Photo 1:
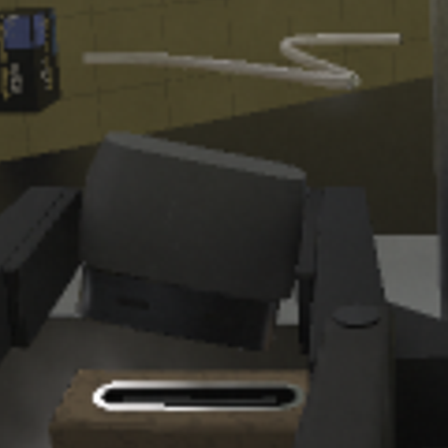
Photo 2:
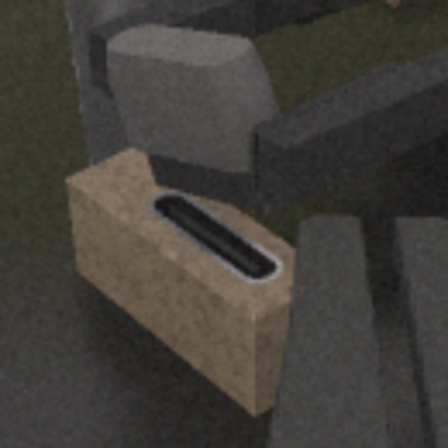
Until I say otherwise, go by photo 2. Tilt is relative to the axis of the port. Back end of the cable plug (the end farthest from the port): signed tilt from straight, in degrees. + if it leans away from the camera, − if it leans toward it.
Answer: 7.9°
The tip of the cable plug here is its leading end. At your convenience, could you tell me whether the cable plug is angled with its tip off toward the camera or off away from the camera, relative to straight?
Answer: Toward
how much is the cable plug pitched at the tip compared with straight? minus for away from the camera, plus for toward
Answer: +7.9°
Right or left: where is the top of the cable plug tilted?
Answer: left
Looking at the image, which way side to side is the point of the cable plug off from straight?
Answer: Right
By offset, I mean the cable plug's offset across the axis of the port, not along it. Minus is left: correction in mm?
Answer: -1.3 mm
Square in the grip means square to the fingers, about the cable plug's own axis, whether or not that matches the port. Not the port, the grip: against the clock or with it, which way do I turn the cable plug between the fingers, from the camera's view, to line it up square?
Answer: with
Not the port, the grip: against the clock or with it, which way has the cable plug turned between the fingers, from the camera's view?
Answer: against
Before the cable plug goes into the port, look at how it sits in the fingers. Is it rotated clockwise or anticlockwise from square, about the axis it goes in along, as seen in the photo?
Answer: It's rotated anticlockwise from square.
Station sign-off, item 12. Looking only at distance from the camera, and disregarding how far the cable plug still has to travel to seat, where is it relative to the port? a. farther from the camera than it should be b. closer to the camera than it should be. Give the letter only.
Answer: b
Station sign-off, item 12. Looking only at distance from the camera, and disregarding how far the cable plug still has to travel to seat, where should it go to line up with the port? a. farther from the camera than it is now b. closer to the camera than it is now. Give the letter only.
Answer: a
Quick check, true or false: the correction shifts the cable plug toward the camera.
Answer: False
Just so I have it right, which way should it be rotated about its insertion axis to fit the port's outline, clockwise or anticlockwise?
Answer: Clockwise
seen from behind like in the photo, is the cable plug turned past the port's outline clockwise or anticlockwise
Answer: anticlockwise
